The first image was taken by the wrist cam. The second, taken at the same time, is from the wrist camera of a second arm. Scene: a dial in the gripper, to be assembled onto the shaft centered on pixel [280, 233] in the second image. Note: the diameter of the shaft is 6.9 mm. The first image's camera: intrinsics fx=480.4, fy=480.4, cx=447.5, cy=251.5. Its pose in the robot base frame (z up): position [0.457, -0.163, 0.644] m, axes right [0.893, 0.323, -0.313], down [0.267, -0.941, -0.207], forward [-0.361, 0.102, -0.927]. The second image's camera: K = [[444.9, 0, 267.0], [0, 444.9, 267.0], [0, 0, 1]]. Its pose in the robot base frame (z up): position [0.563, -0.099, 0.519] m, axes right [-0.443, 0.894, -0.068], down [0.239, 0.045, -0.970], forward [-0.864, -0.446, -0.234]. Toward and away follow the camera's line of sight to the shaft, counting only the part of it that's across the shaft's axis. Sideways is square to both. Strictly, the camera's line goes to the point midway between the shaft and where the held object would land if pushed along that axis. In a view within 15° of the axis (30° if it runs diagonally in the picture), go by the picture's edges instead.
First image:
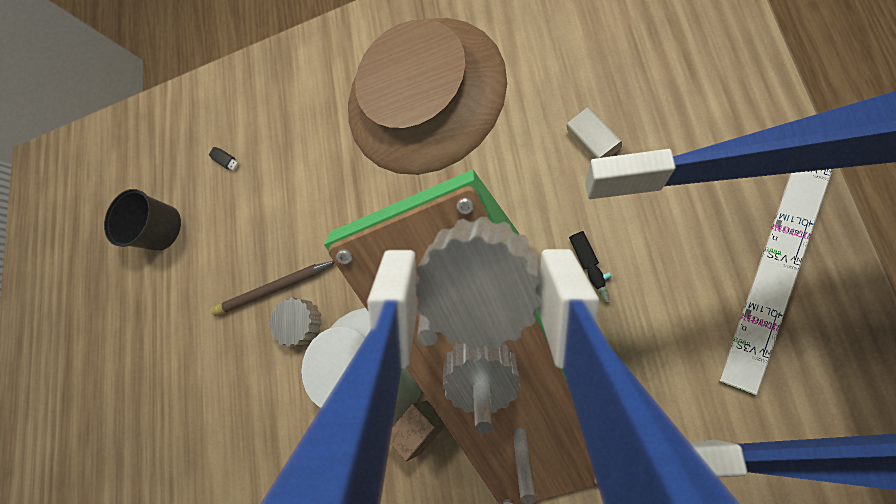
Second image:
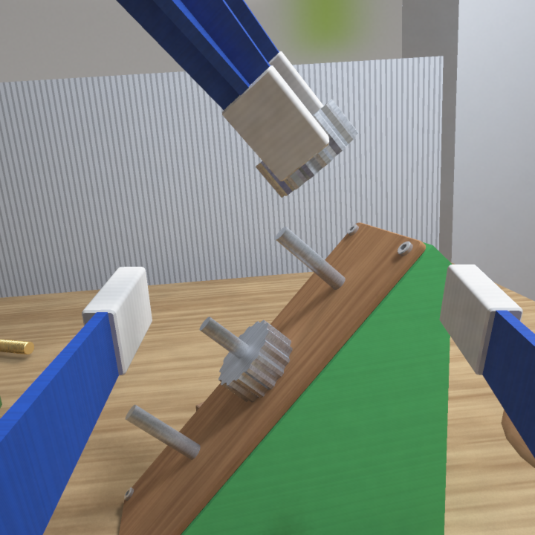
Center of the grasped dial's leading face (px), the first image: (481, 272)
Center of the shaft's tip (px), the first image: (427, 337)
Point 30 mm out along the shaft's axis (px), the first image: (421, 406)
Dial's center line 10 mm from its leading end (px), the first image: (477, 289)
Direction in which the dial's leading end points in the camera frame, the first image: [0.17, -0.41, 0.90]
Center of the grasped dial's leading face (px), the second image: (318, 165)
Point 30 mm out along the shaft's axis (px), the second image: (224, 184)
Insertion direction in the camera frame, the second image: [0.74, 0.61, 0.29]
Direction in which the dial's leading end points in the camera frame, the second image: [0.65, 0.73, 0.19]
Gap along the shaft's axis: 13.2 mm
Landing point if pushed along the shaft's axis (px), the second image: (345, 191)
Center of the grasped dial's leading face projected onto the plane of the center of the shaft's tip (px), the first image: (479, 248)
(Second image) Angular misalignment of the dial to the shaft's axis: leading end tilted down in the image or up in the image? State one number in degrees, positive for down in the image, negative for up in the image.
8
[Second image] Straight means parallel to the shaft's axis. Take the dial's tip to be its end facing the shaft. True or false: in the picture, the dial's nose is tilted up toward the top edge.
False
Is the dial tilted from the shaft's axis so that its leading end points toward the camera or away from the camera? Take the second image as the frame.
Toward
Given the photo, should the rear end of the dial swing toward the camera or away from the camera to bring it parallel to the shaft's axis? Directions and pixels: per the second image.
Toward
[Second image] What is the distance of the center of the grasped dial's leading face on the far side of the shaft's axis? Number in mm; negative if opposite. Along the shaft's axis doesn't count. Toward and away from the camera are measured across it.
-26.7
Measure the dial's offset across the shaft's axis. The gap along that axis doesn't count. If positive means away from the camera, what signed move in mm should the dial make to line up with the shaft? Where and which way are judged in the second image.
+26.7 mm
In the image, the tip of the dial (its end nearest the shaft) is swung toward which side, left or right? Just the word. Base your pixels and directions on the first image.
right
